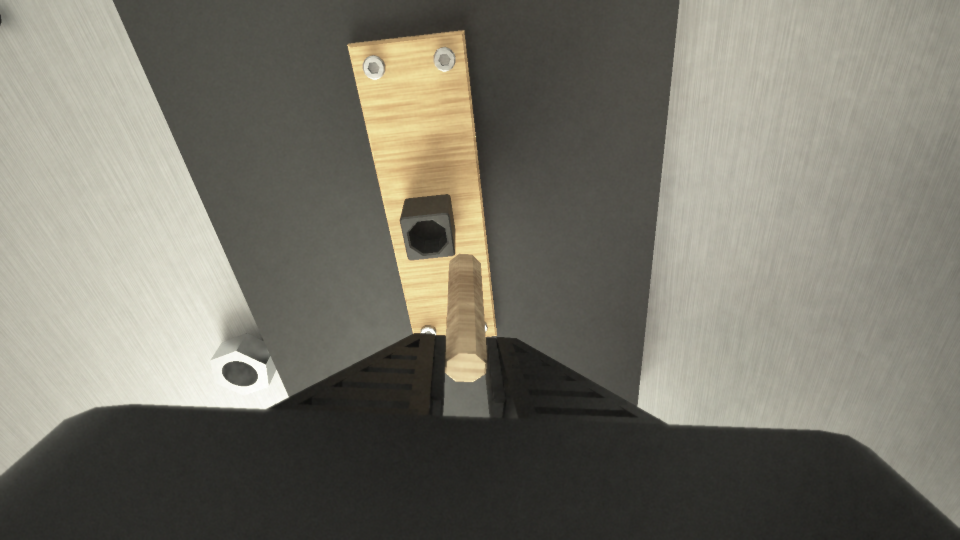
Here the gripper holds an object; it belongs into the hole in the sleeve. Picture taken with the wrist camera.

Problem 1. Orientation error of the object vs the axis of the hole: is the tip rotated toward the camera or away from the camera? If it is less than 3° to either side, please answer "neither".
neither

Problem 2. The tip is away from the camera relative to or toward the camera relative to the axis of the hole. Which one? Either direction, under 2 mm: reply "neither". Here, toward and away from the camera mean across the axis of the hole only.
away

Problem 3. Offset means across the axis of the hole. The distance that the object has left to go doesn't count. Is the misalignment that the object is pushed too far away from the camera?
Yes

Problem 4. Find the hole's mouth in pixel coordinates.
[427, 238]

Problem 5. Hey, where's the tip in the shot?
[464, 266]

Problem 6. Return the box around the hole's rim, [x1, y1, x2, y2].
[408, 221, 446, 254]

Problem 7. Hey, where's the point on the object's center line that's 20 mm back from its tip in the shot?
[465, 310]

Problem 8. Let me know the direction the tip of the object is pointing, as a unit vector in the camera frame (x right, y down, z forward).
[-0.03, -0.53, 0.85]

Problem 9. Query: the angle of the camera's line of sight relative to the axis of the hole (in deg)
28.6

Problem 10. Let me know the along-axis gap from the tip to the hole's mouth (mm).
2.1

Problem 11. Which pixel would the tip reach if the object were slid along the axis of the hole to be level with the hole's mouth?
[464, 262]
